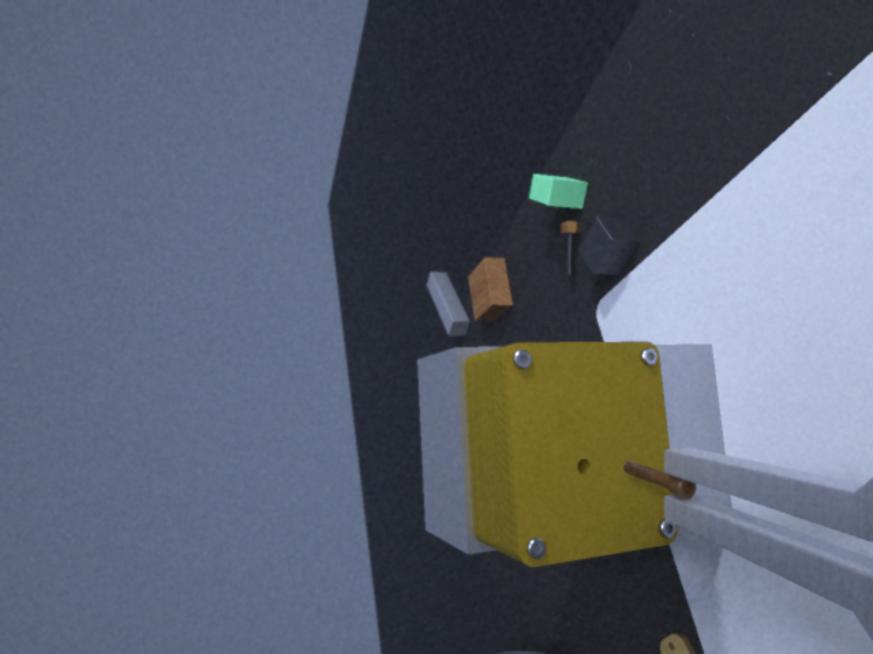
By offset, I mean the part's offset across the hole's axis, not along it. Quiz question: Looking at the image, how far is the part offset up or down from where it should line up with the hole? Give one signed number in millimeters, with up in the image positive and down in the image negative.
+1.6 mm
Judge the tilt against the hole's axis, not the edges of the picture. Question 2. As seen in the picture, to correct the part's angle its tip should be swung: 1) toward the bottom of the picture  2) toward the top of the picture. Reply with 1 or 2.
1
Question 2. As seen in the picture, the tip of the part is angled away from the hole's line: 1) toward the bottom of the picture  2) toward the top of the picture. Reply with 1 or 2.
2
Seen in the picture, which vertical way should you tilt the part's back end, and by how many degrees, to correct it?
Up, 9°
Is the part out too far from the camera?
Yes
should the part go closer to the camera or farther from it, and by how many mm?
closer to the camera, 6.3 mm
